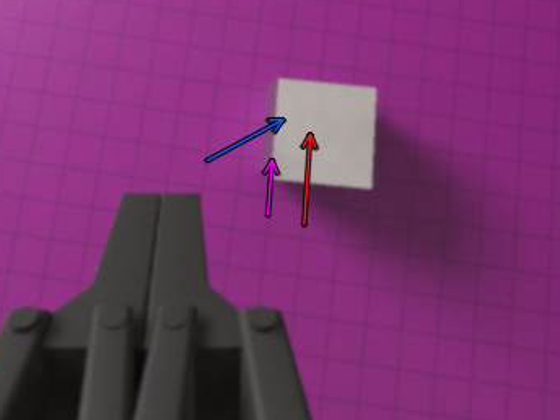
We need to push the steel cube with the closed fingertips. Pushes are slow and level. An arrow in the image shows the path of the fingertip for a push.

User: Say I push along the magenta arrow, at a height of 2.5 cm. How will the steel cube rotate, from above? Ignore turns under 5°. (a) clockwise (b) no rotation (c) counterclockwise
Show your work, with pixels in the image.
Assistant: The push goes from (267, 215) to (272, 160).
In the image, it goes mostly up.
The center of mass is at (314, 132).
The push's line passes left of the center of mass.
Pushing up, left of the center of mass, turns it clockwise.
Answer: a
